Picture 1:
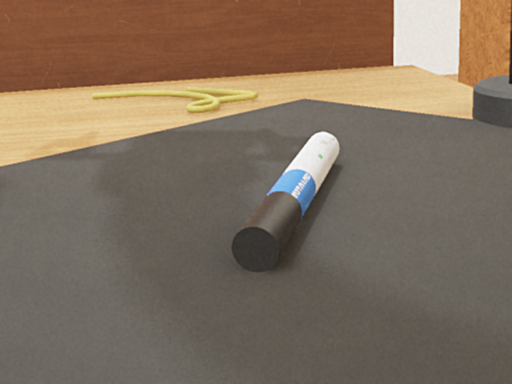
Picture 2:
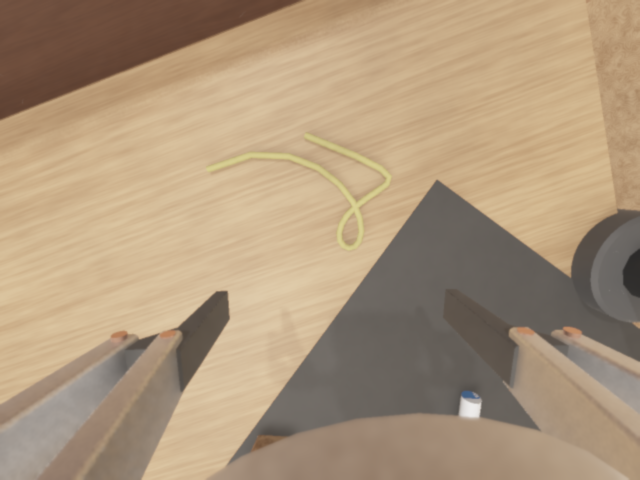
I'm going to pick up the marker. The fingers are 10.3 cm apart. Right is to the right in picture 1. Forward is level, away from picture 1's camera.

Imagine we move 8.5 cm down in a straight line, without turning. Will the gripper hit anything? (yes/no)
no
